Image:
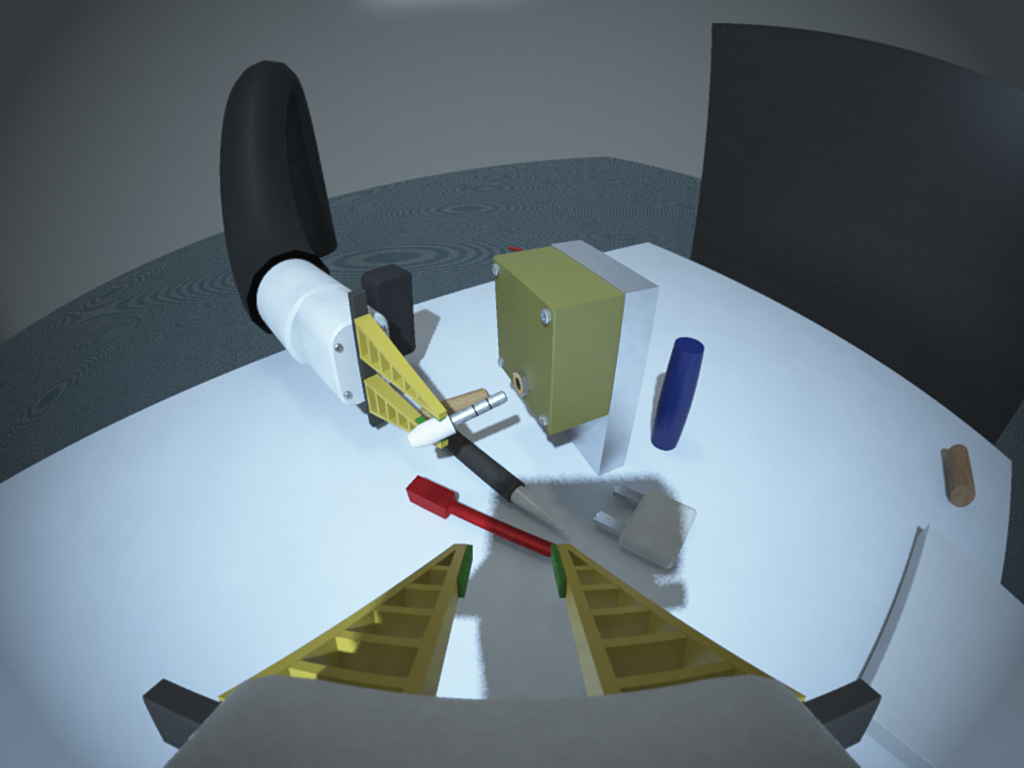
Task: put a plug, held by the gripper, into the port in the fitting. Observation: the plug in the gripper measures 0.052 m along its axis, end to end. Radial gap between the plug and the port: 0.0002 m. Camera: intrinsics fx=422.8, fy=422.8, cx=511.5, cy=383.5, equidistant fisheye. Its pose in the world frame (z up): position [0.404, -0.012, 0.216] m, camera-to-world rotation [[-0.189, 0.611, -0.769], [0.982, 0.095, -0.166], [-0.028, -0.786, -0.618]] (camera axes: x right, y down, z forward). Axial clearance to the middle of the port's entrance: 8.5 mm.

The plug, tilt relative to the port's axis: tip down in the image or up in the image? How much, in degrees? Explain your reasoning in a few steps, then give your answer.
Tip at (505, 395)
50 mm back along its center line: (414, 439)
If it were straight, that would be at (408, 424)
The difference has a component of 17.0 px down in the image
At about 2.08 px/mm, that's 17.0 / 2.08 = 8.2 mm
Its back end leans asin(8.2 / 50) = 9° that way, so its tip points up in the image
So: Up, 9°
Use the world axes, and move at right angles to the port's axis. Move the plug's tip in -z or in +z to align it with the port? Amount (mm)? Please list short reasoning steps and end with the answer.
Move down in the image ≈ -3.9 mm, along [0.54, 0.37, -0.75]
Move away from the camera ≈ 1.8 mm, along [-0.62, -0.43, -0.66]
z: -3.9 × -0.75 + 1.8 × -0.66 = 1.7 mm
So: +z, 1.7 mm
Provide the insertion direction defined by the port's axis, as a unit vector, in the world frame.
[-0.57, 0.83, 0.00]
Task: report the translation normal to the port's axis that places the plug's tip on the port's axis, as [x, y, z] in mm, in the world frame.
[-3.2, -2.2, 1.8]
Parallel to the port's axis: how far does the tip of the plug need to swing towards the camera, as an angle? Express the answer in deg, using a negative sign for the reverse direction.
-9
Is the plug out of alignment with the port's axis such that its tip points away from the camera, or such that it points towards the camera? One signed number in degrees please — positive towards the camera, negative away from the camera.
9
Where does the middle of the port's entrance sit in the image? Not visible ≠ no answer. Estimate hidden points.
(518, 383)
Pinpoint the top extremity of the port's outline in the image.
(516, 377)
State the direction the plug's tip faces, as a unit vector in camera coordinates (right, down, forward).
[0.89, -0.43, 0.15]
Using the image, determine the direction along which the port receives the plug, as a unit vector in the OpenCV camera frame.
[0.92, -0.27, 0.30]
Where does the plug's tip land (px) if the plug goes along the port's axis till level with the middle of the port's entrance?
(521, 390)
